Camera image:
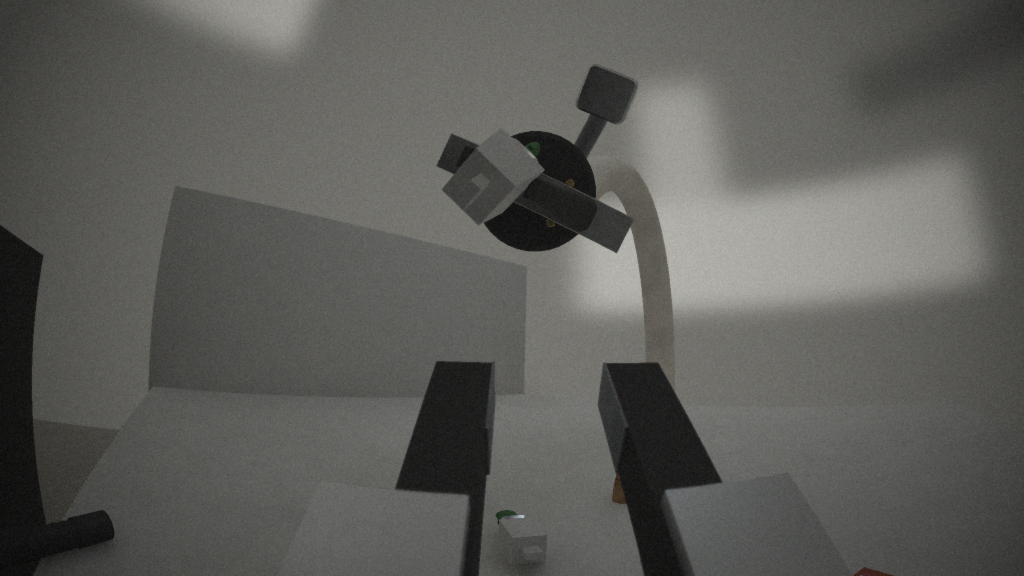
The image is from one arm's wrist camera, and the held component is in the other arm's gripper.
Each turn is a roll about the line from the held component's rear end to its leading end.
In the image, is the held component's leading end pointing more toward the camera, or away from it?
Toward
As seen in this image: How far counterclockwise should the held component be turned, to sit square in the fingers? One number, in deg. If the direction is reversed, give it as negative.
21
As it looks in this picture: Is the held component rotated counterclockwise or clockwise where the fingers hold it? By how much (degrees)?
Clockwise, 21°
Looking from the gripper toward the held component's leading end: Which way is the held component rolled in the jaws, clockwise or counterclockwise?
Counterclockwise
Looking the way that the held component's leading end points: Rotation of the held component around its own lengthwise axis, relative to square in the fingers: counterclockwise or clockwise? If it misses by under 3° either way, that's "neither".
Counterclockwise
